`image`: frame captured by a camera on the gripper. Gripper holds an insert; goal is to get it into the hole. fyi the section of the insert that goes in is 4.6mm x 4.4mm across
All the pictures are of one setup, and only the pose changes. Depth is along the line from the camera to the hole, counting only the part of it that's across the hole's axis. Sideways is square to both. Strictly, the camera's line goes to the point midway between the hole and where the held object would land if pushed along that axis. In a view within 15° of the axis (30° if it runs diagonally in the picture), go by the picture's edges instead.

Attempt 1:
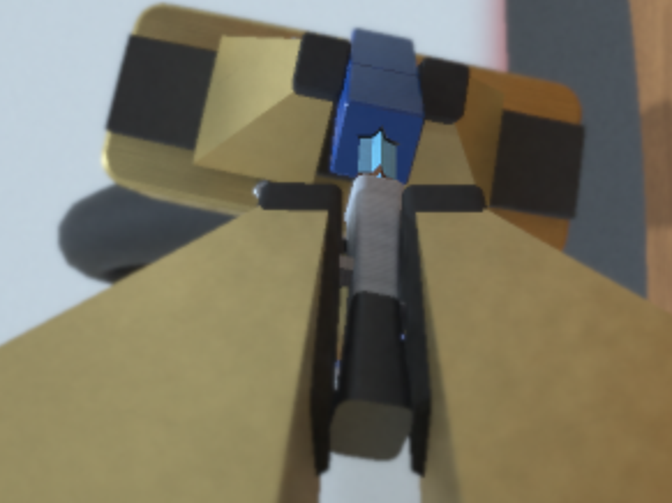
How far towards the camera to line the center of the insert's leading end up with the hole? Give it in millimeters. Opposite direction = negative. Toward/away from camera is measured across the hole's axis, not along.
-5
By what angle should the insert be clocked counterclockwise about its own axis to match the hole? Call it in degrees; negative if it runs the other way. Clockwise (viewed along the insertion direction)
1.5
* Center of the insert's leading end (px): (376, 146)
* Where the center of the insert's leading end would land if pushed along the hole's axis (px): (376, 115)

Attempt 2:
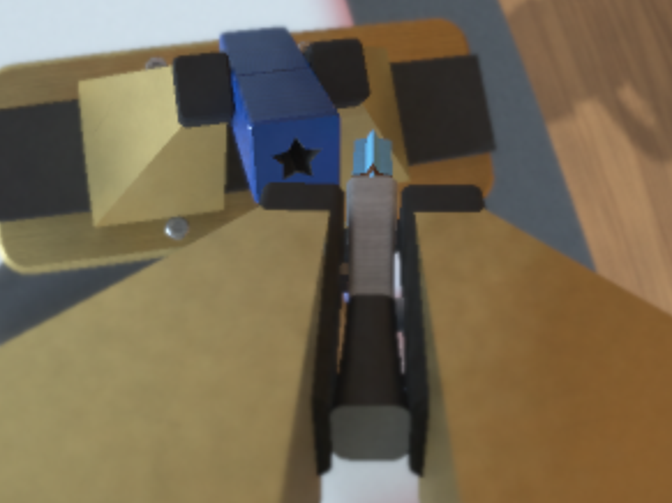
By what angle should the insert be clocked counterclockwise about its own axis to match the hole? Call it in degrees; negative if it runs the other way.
0.0
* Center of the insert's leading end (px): (372, 145)
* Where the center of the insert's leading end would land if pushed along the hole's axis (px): (370, 140)

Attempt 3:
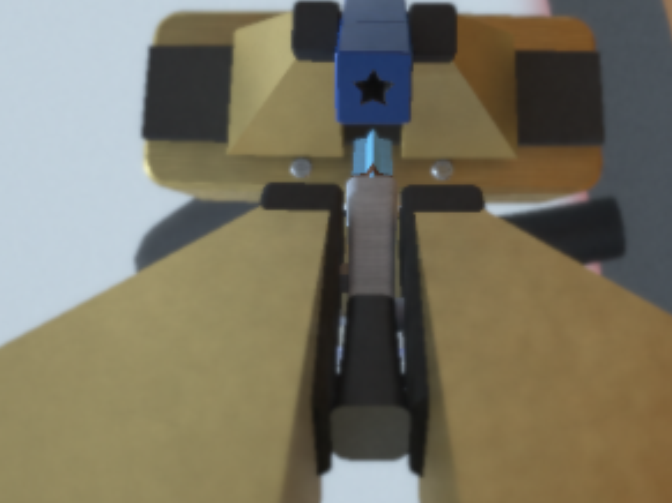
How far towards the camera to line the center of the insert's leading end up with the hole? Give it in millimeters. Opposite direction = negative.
0
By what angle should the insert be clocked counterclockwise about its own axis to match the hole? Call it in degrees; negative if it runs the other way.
0.0
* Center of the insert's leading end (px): (372, 145)
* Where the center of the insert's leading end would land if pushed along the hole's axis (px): (373, 89)

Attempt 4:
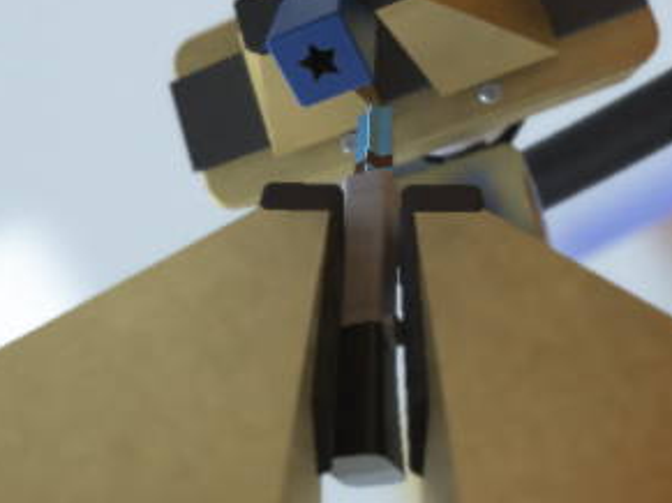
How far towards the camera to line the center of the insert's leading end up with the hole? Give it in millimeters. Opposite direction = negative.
1
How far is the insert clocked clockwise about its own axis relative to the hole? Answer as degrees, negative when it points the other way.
2.5
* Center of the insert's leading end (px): (377, 115)
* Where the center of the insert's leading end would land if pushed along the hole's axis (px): (378, 71)

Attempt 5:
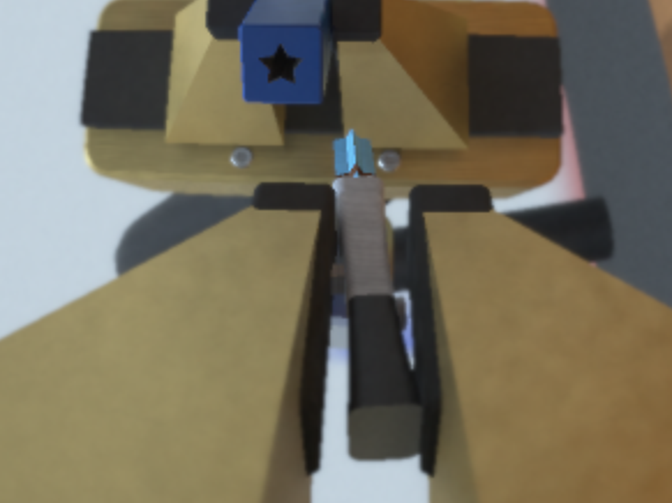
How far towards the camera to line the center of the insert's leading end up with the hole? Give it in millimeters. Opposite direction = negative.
4
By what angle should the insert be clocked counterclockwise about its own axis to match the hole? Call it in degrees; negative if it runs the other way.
-0.3
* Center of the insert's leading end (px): (351, 144)
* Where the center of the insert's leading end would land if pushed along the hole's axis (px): (354, 106)

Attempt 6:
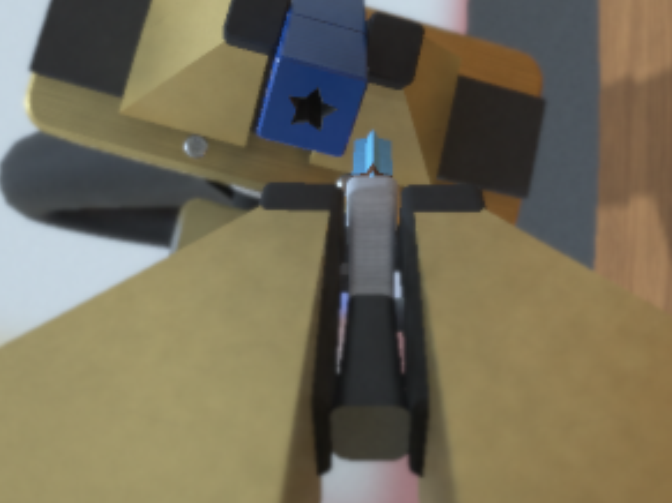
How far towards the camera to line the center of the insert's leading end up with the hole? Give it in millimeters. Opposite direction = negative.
5
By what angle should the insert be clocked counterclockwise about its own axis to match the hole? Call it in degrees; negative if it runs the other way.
-16.6
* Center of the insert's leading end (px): (372, 145)
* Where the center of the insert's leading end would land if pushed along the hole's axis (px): (372, 143)

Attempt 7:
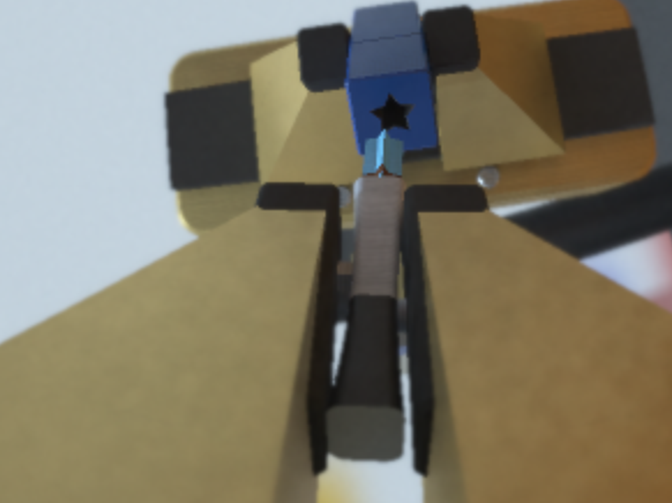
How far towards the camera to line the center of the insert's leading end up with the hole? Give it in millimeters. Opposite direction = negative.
1
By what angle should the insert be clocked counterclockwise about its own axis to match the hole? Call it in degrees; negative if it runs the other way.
9.5
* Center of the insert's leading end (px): (384, 144)
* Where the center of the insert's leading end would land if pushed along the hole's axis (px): (383, 118)

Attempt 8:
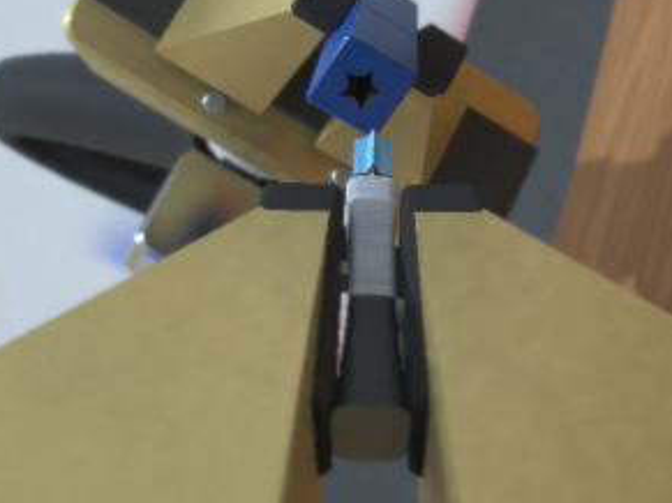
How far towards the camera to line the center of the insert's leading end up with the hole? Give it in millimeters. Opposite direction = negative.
3
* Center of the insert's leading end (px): (372, 145)
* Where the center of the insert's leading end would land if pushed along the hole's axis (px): (377, 109)
